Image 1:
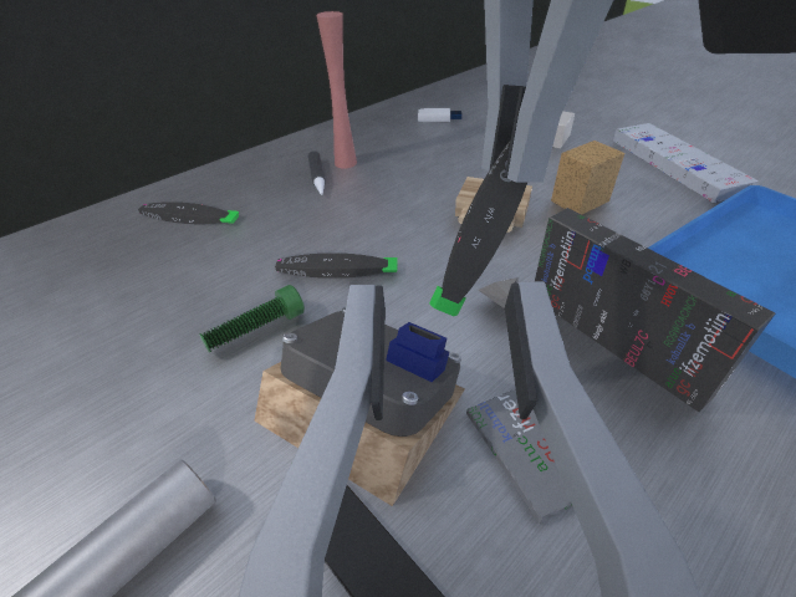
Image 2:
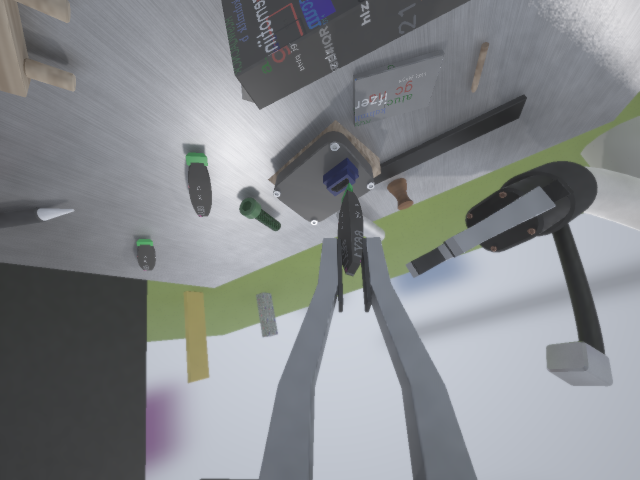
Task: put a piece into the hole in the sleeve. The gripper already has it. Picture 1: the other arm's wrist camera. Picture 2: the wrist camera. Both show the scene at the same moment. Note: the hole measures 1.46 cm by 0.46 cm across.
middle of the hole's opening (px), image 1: (423, 333)
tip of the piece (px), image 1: (443, 311)
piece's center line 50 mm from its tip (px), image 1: (496, 201)
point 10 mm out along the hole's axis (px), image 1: (427, 312)
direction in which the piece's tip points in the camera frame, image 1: [-0.40, 0.88, 0.26]
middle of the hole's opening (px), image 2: (340, 185)
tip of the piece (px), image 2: (347, 191)
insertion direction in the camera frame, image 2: [0.02, -0.77, 0.64]
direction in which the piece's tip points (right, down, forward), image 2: [0.04, -0.59, 0.80]
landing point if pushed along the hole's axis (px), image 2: (346, 180)
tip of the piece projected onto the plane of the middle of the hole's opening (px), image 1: (436, 337)
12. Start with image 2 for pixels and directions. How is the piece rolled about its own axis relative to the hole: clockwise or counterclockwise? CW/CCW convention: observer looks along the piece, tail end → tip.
counterclockwise
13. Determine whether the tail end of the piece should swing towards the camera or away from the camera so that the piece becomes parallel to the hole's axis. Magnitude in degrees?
away, 13.9°
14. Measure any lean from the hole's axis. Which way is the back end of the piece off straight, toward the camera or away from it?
Toward the camera, by 13.9°.
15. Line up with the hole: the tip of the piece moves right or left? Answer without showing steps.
left
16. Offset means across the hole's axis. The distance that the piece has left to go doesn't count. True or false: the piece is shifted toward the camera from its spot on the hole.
True
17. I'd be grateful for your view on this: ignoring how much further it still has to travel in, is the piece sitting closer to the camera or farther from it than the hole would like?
closer
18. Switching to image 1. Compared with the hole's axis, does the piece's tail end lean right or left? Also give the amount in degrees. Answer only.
right, 11.6°
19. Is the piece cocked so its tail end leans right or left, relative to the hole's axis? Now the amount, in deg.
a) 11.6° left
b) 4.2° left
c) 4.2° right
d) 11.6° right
d
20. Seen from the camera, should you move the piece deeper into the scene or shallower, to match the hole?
Deeper
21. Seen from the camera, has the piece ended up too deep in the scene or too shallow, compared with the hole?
Too shallow
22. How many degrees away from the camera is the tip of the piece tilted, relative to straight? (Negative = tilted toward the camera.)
-7.7°
